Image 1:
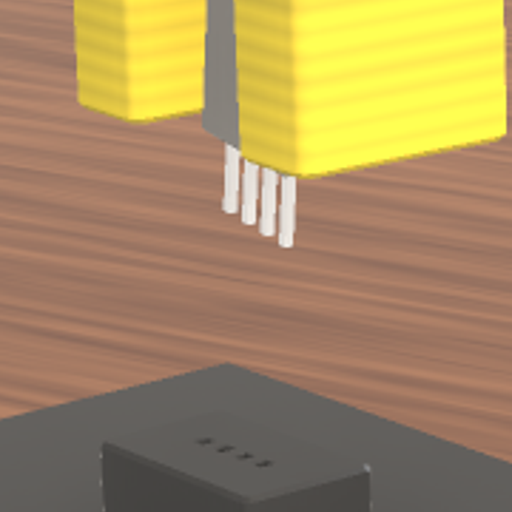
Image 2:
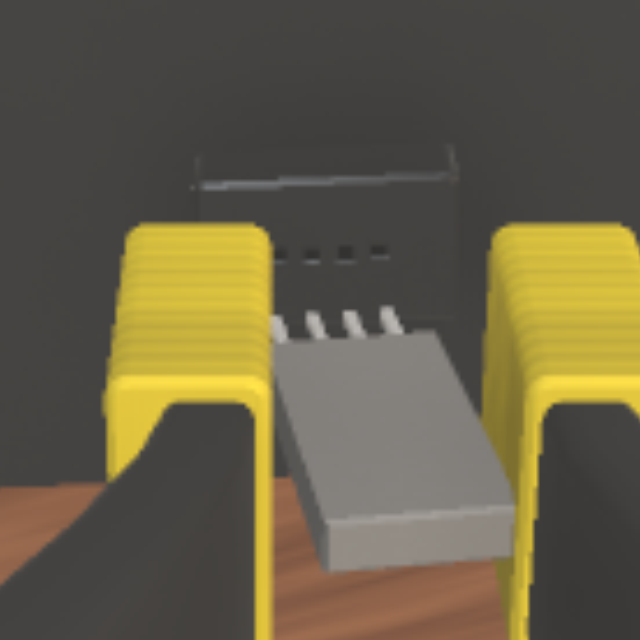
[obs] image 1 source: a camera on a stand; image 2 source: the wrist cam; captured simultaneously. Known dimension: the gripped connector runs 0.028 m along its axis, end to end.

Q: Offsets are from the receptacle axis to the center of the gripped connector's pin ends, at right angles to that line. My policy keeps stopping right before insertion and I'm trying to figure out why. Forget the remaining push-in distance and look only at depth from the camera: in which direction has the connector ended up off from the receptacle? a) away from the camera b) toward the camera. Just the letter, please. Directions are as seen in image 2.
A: b

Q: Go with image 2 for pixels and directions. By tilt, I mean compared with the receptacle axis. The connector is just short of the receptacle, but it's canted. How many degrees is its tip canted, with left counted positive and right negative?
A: +8.8°
